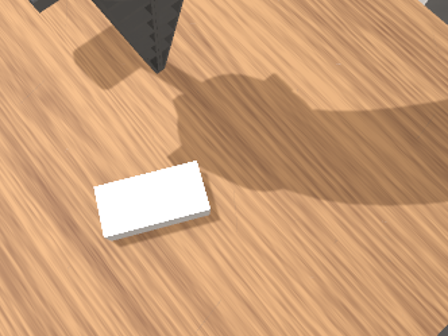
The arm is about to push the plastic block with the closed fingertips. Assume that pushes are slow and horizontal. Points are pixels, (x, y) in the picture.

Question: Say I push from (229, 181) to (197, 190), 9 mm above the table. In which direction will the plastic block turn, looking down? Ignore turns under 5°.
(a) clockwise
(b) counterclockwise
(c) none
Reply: c
